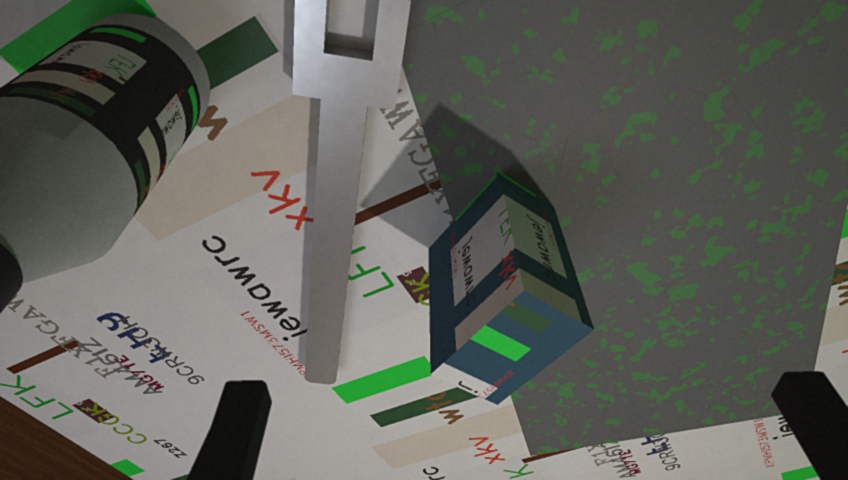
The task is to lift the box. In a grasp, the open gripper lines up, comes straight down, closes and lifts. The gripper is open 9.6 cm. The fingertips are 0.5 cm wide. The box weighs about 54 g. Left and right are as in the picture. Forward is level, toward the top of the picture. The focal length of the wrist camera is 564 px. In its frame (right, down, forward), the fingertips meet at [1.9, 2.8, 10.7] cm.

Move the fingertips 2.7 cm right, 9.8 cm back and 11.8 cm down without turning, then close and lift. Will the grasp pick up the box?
Yes

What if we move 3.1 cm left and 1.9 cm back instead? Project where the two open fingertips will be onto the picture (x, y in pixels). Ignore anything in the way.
[139, 448] and [593, 441]

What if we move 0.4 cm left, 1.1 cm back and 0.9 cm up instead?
[248, 465] and [752, 458]

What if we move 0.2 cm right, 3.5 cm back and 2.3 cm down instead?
[319, 401] and [688, 395]

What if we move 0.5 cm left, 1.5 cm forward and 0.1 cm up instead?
[222, 343] and [780, 334]

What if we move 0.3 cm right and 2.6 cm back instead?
[302, 463] and [742, 457]

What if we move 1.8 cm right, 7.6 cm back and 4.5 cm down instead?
[389, 421] and [675, 417]

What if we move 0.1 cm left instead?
[266, 391] and [771, 383]
